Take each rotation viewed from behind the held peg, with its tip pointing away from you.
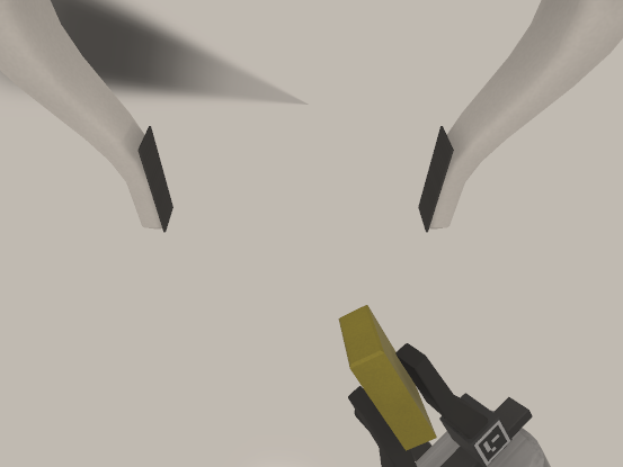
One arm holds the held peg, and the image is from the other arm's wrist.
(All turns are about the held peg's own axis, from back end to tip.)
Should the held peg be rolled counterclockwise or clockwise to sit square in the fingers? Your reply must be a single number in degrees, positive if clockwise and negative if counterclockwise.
23
